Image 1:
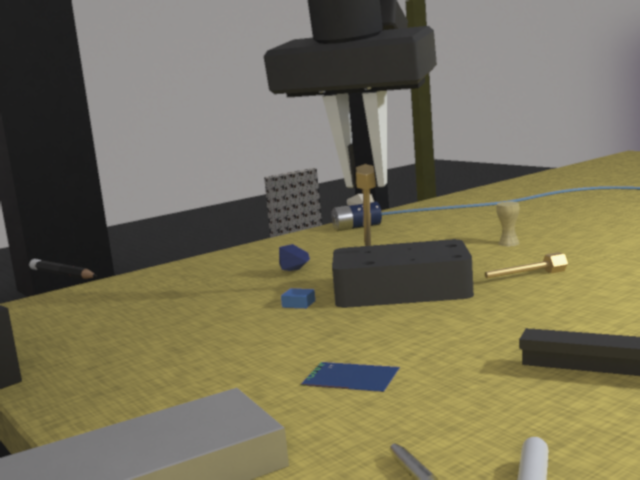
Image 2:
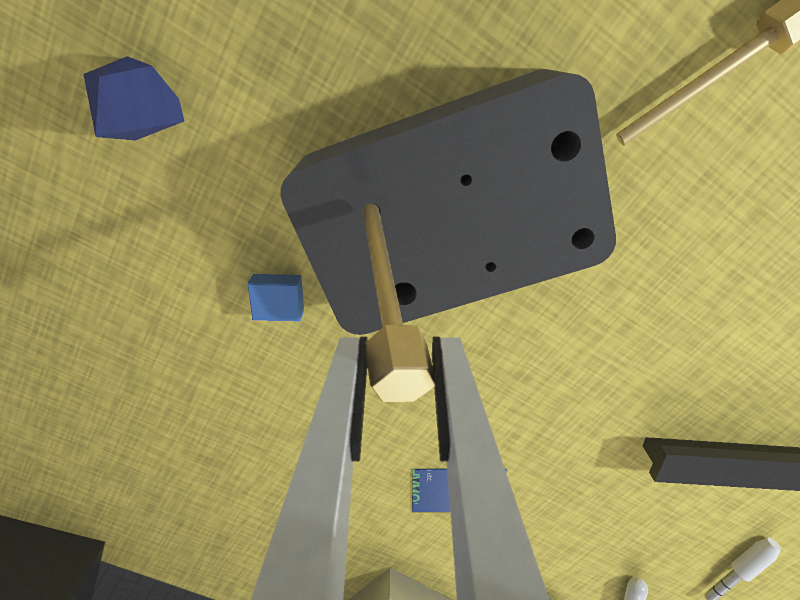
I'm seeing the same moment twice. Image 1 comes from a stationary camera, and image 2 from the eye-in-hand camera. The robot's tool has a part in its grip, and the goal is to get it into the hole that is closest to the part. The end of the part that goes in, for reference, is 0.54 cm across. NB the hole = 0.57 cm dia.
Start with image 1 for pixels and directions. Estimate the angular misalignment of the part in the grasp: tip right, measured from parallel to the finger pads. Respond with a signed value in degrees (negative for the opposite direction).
-9
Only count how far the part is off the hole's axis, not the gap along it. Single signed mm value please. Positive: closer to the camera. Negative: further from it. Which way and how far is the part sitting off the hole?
-2.4
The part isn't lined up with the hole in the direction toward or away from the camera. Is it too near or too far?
Too far
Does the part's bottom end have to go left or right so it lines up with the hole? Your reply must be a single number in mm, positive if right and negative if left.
-0.5
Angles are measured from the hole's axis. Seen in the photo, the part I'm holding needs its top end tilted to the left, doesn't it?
Yes
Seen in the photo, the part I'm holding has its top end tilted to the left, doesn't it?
No
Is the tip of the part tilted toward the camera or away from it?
away
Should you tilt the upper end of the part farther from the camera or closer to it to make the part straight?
farther
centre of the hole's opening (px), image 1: [367, 252]
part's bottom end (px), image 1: [367, 244]
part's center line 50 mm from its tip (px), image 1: [366, 191]
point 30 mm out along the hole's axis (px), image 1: [364, 215]
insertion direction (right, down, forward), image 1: [0.09, 0.97, 0.23]
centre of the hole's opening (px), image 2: [372, 211]
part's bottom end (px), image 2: [370, 210]
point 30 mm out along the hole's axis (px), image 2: [367, 243]
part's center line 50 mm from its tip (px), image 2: [392, 324]
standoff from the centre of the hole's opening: 5.8 mm
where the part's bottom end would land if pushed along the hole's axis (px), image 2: [371, 205]
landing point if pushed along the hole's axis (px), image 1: [368, 251]
